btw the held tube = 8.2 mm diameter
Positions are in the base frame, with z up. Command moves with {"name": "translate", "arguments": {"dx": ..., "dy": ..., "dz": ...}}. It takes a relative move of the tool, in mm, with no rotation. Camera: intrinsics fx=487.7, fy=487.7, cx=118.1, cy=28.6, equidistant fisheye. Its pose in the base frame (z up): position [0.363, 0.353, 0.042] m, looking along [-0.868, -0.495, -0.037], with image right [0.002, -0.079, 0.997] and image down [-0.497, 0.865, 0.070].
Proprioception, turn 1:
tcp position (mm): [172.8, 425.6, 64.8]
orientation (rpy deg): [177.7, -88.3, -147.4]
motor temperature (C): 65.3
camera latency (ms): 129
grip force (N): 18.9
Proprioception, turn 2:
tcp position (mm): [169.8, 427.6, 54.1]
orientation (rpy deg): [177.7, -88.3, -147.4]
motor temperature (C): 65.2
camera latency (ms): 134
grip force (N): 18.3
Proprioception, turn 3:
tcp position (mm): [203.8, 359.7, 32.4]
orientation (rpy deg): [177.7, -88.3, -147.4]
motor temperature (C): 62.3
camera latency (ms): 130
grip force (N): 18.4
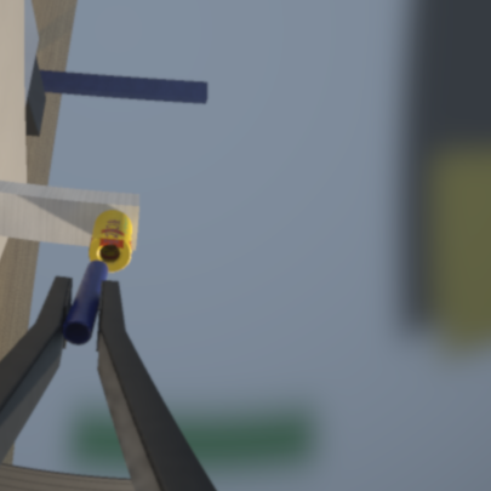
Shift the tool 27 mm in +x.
{"name": "translate", "arguments": {"dx": 27.0, "dy": 0.0, "dz": 0.0}}
